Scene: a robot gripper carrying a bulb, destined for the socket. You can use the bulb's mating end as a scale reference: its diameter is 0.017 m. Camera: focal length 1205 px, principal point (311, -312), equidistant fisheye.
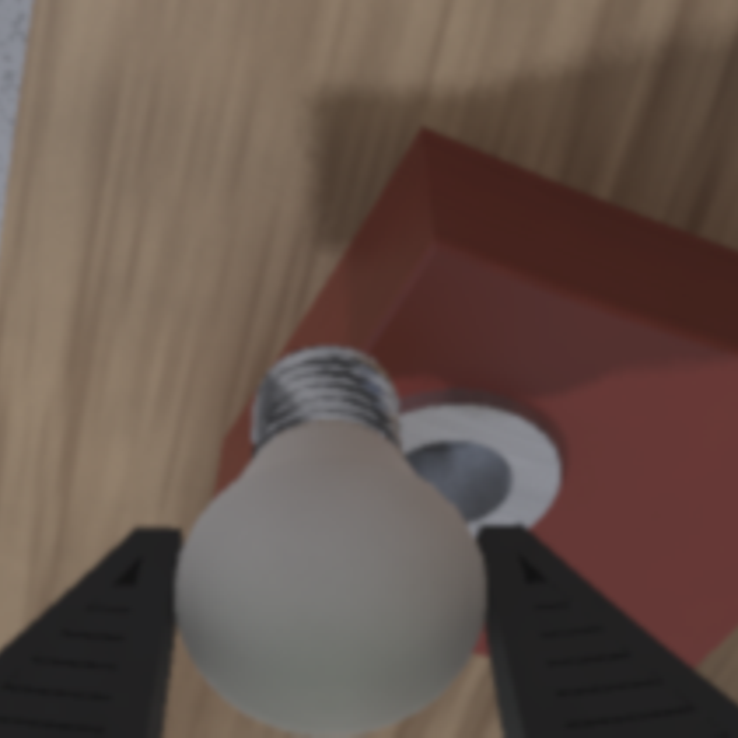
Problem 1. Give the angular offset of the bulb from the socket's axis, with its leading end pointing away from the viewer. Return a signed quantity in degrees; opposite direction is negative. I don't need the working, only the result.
+6.3
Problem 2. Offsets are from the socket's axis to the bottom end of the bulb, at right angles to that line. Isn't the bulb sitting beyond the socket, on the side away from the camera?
No
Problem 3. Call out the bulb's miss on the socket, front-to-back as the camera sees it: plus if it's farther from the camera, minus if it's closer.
-27.4 mm
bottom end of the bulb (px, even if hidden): (326, 399)
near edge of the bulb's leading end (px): (323, 347)
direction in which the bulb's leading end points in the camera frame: [0.00, 0.00, 1.00]
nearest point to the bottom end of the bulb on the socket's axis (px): (453, 544)
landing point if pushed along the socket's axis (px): (328, 341)
